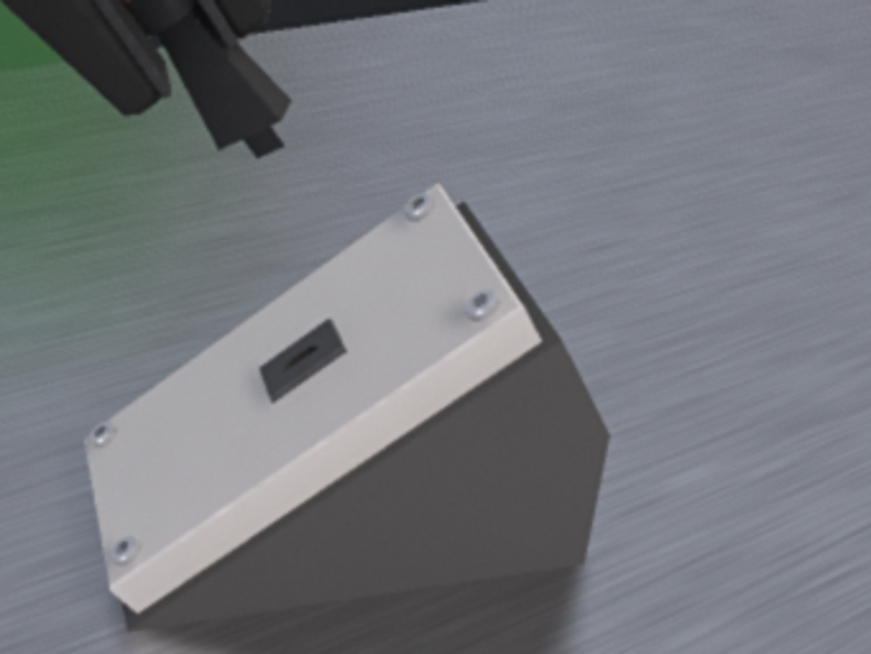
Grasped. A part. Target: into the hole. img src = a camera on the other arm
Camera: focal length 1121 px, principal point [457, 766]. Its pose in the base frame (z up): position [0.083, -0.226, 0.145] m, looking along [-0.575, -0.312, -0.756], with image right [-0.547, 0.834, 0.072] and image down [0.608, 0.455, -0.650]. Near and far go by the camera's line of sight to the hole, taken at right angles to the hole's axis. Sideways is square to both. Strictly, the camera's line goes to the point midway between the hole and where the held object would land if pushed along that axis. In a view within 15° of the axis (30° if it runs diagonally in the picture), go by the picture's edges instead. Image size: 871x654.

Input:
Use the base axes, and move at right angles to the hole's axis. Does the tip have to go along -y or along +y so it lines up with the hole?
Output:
+y
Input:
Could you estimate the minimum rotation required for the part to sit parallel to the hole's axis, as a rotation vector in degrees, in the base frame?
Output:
[-4, 0, 2]
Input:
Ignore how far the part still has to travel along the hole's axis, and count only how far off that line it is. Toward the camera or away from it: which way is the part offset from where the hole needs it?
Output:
Away
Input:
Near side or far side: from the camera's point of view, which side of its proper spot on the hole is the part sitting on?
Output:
Far side
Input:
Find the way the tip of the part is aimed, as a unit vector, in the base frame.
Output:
[-0.40, 0.42, -0.82]
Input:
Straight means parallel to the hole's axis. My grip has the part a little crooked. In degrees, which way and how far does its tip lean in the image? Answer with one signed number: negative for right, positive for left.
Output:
-2°
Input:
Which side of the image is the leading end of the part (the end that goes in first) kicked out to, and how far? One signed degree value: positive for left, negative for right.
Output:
-2°
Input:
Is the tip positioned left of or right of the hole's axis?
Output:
Right
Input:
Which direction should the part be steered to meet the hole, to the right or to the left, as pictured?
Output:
It should be steered to the left.
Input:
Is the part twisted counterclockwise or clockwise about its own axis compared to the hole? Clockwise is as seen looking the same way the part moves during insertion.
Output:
Clockwise
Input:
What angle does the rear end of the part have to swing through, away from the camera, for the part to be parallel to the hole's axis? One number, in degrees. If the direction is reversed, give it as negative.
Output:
-4
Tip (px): [272, 150]
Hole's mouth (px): [299, 357]
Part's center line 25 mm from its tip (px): [175, 15]
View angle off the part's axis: 71 degrees
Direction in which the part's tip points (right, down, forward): [0.51, 0.48, 0.72]
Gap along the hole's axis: 22.4 mm
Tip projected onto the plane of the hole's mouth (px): [339, 252]
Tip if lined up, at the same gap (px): [225, 259]
